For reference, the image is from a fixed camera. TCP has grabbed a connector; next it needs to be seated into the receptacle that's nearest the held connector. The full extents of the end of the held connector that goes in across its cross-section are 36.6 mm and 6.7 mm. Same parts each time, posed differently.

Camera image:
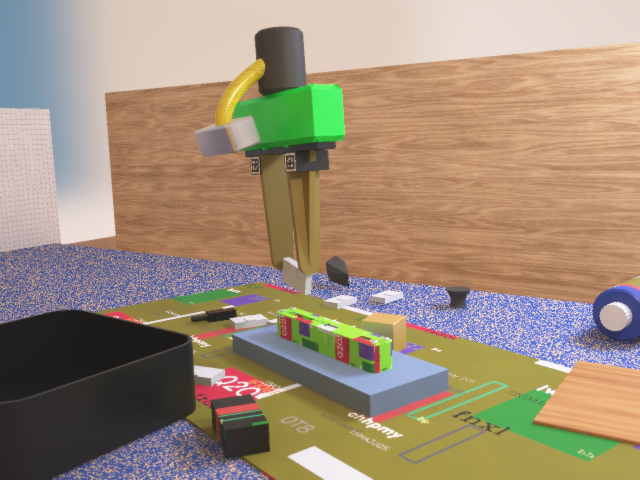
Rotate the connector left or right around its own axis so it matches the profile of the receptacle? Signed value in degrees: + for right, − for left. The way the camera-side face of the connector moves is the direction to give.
0
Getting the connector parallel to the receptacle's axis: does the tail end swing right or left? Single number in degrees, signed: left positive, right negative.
+5
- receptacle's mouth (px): [301, 316]

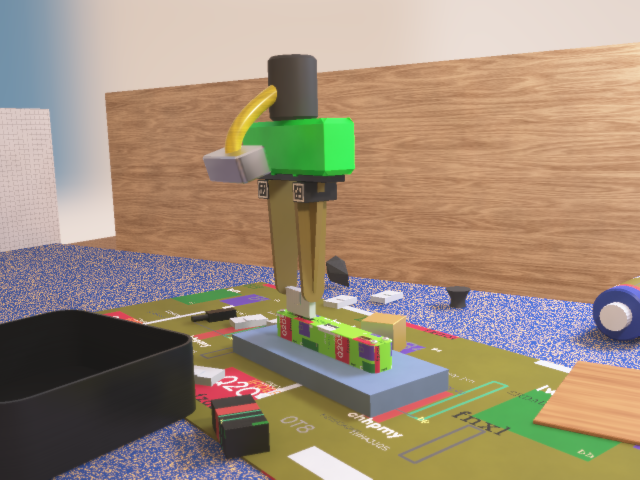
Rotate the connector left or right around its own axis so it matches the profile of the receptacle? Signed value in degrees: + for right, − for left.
0
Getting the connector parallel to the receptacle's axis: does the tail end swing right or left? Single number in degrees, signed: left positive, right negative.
0
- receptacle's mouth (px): [301, 316]

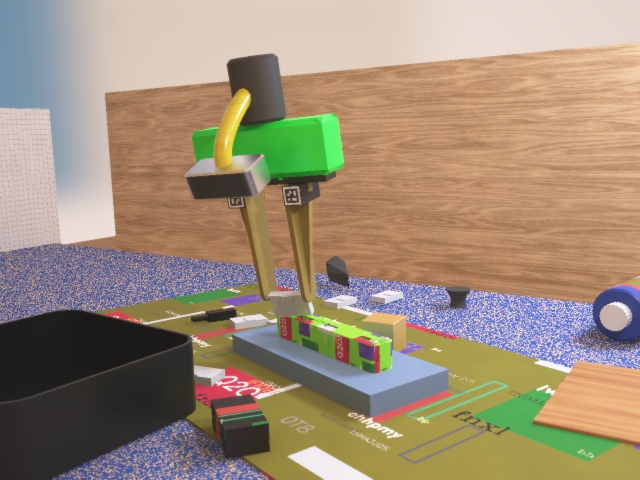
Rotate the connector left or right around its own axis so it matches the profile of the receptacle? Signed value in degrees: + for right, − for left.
-33
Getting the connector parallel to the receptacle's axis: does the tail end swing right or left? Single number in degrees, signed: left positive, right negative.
-13
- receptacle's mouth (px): [301, 316]

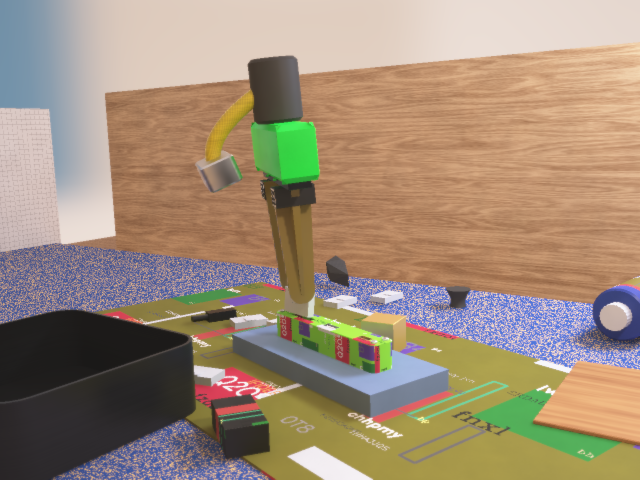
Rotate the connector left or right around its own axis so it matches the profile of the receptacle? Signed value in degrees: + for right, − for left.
-1
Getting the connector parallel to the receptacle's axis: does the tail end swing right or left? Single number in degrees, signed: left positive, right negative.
+5
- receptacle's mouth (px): [301, 316]

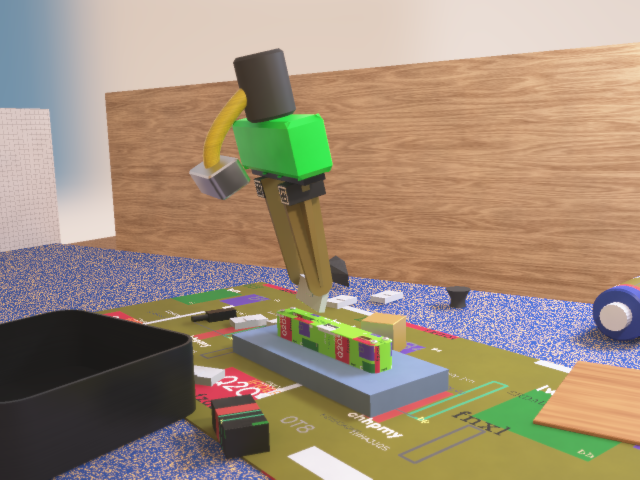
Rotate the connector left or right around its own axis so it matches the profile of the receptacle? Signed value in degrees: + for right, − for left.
-1
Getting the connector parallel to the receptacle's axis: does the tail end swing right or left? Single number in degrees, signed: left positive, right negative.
+14
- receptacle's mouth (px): [301, 316]

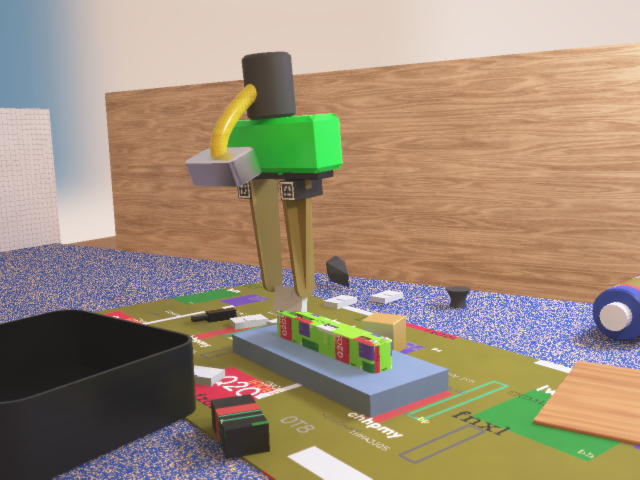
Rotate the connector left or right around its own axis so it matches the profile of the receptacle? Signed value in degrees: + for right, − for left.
-10
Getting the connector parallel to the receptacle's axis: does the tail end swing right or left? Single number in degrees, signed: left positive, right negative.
+5
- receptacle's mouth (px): [301, 316]

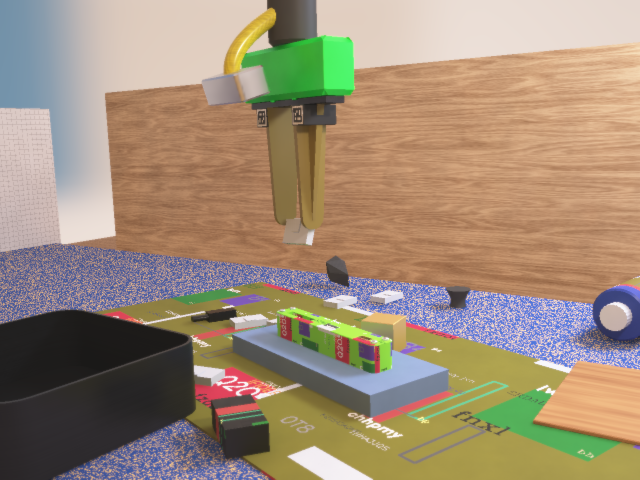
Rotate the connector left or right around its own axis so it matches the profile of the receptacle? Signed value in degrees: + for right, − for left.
0
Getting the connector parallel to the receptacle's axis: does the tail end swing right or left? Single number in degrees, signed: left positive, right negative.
+12
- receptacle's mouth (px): [301, 316]
